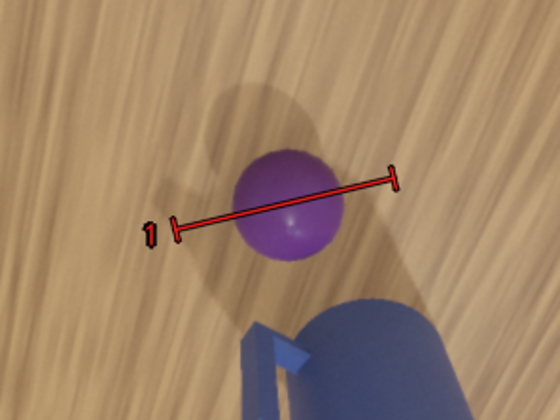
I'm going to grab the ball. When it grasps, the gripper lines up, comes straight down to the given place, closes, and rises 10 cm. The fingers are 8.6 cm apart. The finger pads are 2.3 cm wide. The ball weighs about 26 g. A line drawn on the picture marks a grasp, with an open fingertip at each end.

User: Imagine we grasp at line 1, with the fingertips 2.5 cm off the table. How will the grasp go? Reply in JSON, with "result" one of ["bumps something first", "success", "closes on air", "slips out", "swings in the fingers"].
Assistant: {"result": "success"}
